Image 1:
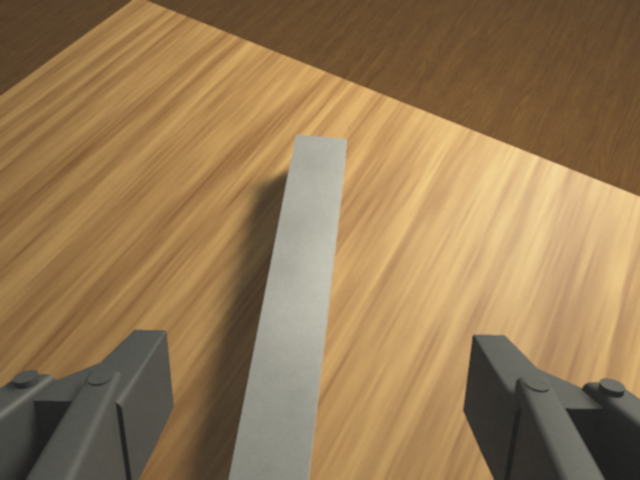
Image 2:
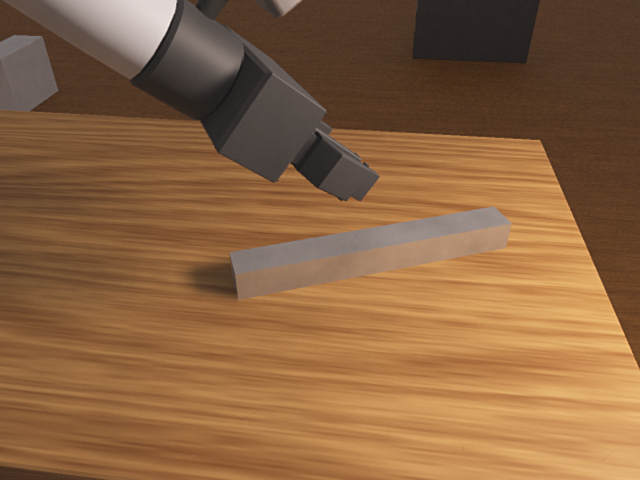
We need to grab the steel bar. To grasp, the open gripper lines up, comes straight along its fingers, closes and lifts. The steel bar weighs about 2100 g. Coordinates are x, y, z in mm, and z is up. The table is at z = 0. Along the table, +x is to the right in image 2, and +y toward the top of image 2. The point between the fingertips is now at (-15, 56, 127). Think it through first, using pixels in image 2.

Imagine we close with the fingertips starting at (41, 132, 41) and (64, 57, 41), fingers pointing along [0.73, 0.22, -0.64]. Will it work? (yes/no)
Open fingertips: (394, 200) and (429, 245)
Their height above the table: 41 mm
Way in: clear.
Between the pads: nothing. They close 3 mm to the side of it.
Answer: no
